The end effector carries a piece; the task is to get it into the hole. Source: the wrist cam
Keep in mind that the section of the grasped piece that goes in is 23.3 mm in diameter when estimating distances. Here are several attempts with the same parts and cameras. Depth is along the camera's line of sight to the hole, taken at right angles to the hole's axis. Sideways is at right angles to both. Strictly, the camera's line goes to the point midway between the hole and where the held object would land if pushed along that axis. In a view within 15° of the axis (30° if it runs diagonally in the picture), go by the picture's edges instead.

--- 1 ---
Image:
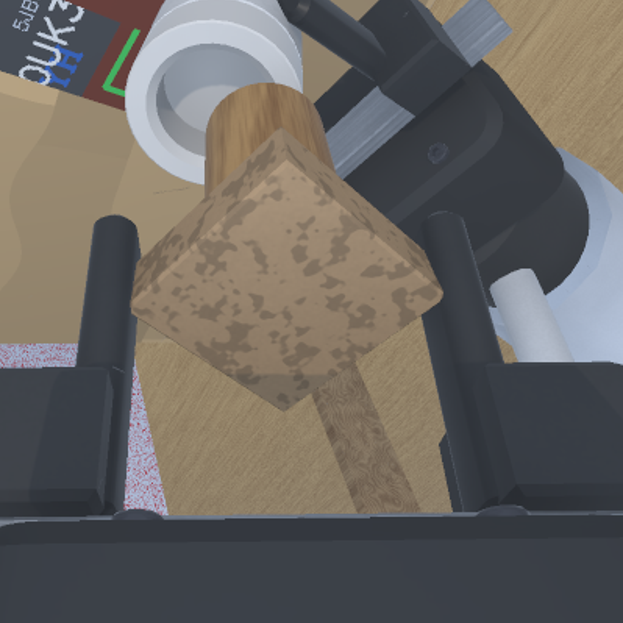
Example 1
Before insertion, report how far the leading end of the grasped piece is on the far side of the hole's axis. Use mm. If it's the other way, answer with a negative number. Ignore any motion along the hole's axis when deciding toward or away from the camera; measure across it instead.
3.0
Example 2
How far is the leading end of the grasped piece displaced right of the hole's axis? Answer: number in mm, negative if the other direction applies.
10.7
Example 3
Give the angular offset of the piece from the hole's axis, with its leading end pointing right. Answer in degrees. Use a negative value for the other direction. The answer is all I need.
-5.3
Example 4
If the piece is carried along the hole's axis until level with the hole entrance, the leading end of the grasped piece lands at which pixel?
(263, 131)

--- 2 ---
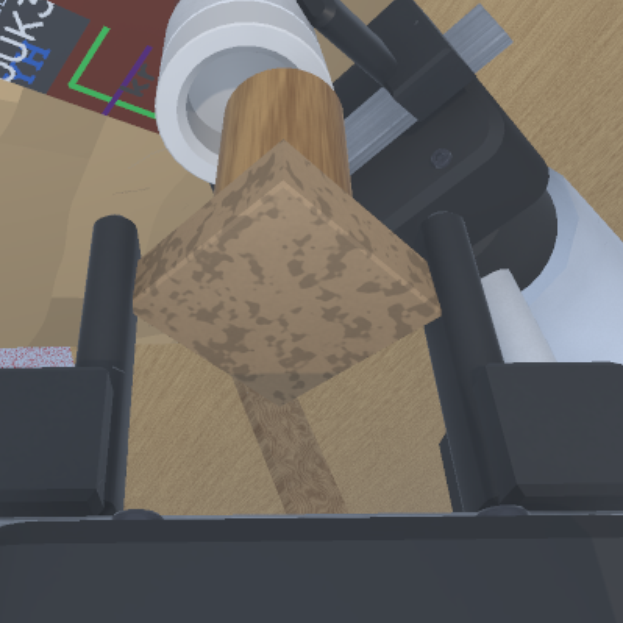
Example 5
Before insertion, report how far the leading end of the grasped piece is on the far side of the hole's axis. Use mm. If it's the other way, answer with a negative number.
1.5
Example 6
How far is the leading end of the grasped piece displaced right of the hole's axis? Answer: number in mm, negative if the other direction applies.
7.3
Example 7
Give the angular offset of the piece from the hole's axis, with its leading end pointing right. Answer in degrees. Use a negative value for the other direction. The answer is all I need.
5.4
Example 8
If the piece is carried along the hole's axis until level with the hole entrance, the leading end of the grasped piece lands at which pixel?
(282, 114)

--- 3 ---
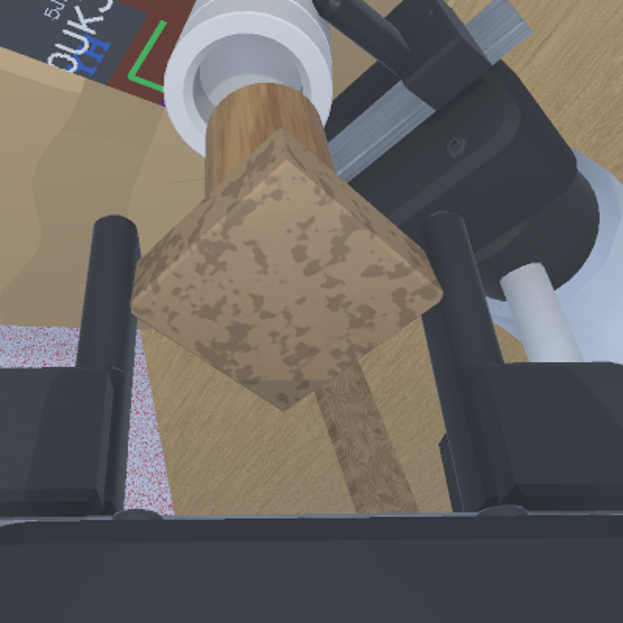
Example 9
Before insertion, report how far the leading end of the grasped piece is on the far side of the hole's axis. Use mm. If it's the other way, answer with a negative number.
2.3
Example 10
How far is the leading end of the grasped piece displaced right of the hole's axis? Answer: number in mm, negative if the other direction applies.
4.7
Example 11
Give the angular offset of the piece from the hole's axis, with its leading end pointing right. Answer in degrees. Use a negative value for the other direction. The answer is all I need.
-6.8
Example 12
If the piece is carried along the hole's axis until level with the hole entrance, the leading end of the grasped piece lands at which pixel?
(266, 110)

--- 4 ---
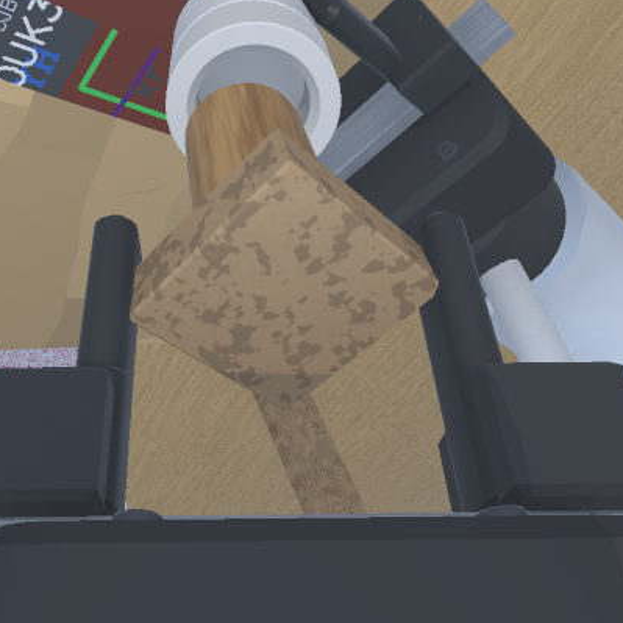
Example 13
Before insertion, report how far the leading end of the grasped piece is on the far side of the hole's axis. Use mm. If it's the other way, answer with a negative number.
2.8
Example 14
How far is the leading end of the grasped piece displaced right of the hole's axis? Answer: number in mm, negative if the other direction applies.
-2.6
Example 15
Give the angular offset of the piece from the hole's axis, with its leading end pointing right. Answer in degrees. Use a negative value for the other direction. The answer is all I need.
-5.0
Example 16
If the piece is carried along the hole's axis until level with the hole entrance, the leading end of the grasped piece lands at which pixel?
(241, 123)

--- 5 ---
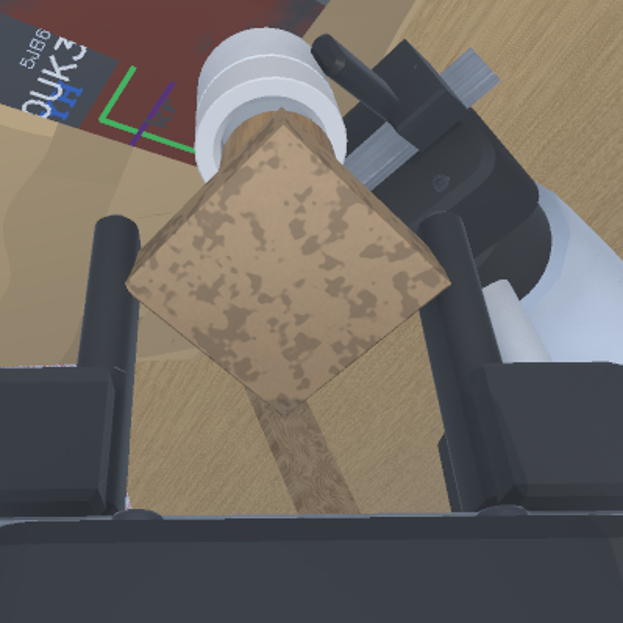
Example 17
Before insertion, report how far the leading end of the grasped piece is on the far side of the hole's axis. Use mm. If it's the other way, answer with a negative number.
-7.1
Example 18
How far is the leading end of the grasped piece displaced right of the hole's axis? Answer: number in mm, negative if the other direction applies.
1.0
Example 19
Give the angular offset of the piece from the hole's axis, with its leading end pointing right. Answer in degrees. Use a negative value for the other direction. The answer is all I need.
2.1
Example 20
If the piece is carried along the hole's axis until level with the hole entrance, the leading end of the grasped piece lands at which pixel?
(270, 122)

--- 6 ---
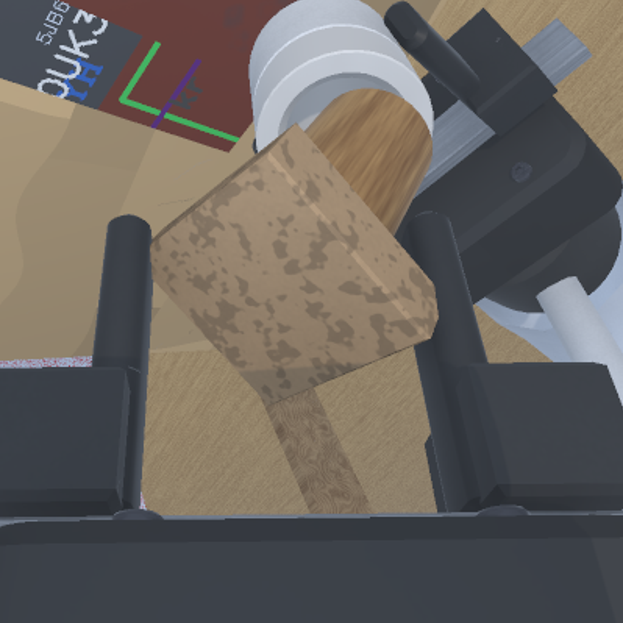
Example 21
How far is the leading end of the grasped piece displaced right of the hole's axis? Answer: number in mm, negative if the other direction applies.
5.1
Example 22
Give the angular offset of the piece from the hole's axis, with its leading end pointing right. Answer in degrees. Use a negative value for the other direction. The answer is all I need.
24.5
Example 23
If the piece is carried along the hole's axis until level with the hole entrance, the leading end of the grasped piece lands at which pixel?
(370, 131)

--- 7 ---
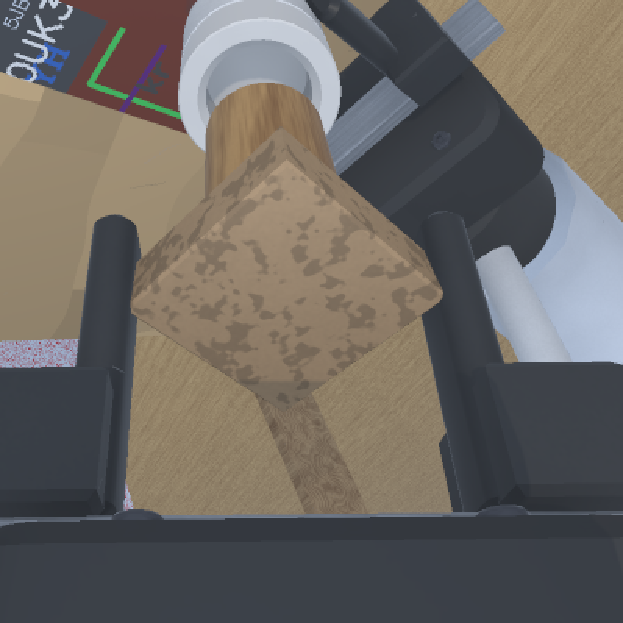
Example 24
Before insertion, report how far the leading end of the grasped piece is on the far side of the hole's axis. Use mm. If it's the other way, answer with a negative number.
0.0
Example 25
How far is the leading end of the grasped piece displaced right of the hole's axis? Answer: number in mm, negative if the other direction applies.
0.0
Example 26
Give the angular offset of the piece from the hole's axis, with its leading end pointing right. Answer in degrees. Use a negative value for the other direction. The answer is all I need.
0.0
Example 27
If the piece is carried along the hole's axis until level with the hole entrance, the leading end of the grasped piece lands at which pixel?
(259, 100)
